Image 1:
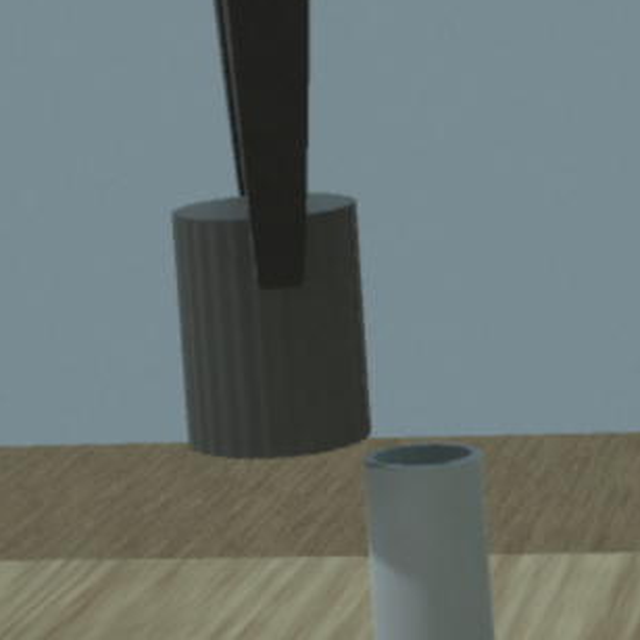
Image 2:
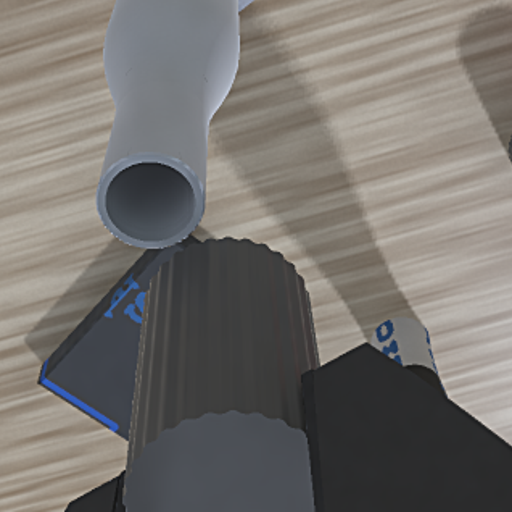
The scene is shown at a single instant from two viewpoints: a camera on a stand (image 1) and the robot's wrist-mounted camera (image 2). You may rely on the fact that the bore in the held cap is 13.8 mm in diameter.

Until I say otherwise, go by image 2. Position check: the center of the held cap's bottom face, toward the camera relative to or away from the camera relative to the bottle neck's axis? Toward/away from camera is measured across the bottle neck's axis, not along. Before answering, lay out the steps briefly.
Image 2: leading end at [227, 309], bottle neck at [150, 202]
Image 1: leading end at [280, 438], bottle neck at [422, 454]
Let g be the gap along the axis, d the offset away from image 2's camera, and s the offset to the right in image 2
s ≈ 9.8 mm
In image 2 it looks 10.9 mm out along the axis: 0.55 g + 0.83 d - 0.07 s = 10.9
In image 1 it looks 2.7 mm out along the axis: 0.98 g + 0.11 d - 0.17 s = 2.7
Solving: g = 3.1 mm, d = 11.9 mm
=> away
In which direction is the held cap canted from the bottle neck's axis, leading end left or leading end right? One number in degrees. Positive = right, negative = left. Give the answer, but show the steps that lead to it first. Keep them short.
Leading end at [227, 309]
20 mm back along its center line: [230, 451]
If it were straight, that would be at [227, 453]
The difference has a component of 2.7 px right
At about 10.36 px/mm, that's 2.7 / 10.36 = 0.3 mm
Its rear end leans asin(0.3 / 20) = 1° that way, so its leading end points left
=> -1
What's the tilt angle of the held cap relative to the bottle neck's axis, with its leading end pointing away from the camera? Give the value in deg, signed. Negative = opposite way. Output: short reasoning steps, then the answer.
If it were straight, the held cap would be seen about 39° from end-on
It's seen about 39° from end-on
Its rear end leans 39 - 39 = 0°
=> 0
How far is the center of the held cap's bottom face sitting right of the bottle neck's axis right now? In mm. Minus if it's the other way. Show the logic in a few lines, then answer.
Leading end at [227, 309], bottle neck at [150, 202]
Gap along the axis ≈ 3.2 mm
Pushed straight on, it lands at [227, 291]
Its miss has a component of 82.0 px right
Scale that way ≈ 8.35 px/mm
Offset = 82.0 / 8.35 = 9.8 mm
=> +9.8
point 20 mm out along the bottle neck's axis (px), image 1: [410, 272]
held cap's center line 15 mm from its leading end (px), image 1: [270, 300]
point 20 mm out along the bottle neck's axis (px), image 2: [133, 322]
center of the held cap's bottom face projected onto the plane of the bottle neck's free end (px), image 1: [282, 467]
